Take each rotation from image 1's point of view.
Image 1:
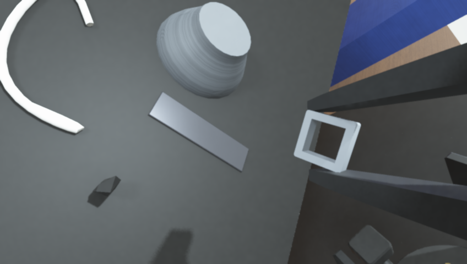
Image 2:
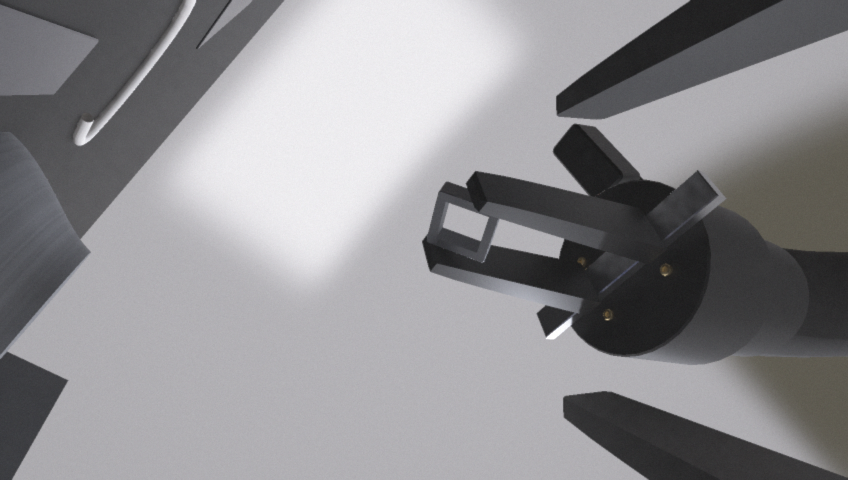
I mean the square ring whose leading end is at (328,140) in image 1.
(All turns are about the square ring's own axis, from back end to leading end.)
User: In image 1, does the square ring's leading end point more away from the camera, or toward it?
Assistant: away

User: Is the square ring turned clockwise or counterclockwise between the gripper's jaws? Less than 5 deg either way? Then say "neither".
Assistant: clockwise
